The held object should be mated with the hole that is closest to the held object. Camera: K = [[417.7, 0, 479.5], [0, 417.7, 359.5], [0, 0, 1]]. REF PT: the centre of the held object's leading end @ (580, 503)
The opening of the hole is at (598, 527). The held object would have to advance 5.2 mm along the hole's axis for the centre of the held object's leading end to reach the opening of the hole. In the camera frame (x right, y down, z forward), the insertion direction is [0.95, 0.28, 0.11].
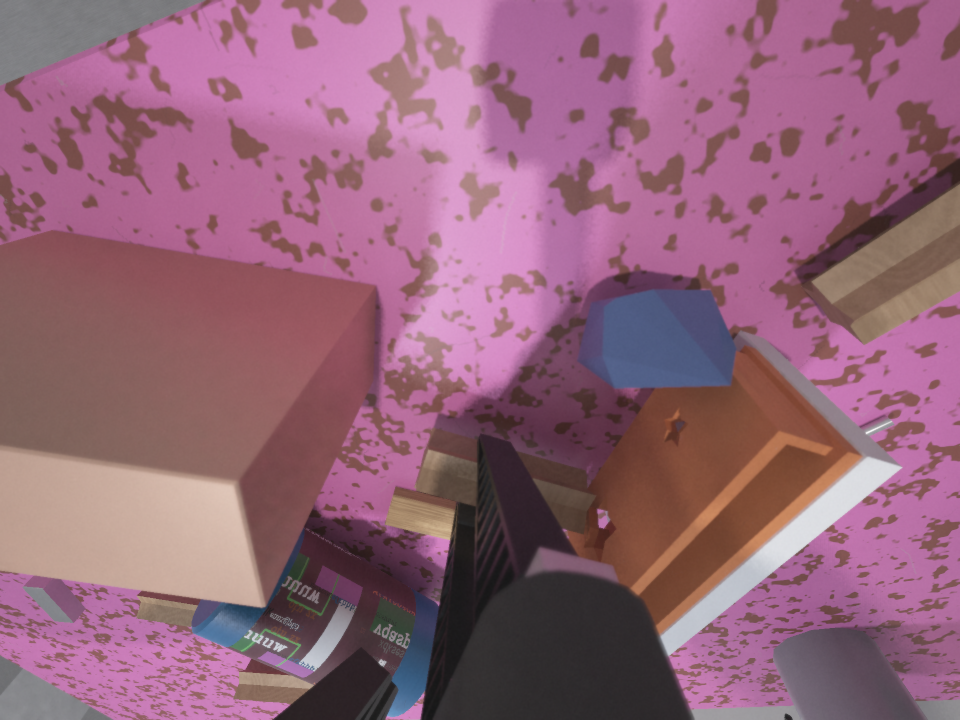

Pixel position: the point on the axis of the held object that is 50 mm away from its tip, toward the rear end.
(475, 475)
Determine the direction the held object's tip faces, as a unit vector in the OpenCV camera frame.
[0.95, 0.29, 0.12]
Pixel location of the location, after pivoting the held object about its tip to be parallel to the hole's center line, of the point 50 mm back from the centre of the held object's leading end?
(475, 475)
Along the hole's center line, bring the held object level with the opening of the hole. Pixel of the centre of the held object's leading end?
(591, 506)
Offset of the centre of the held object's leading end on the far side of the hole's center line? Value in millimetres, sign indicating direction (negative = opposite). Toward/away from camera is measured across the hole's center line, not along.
10.5
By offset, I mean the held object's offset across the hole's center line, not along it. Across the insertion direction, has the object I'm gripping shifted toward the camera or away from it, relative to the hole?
It has shifted away from the camera.
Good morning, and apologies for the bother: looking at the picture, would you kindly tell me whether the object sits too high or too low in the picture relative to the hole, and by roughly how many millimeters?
Too high, by 7.9 mm
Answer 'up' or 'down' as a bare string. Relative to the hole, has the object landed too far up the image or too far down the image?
up
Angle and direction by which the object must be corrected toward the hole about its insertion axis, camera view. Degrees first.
11° clockwise
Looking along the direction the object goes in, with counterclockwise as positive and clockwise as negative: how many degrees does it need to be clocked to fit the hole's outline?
-11°
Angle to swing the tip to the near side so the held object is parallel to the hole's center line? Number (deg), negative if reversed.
0
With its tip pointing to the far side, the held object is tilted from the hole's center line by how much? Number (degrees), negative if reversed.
0
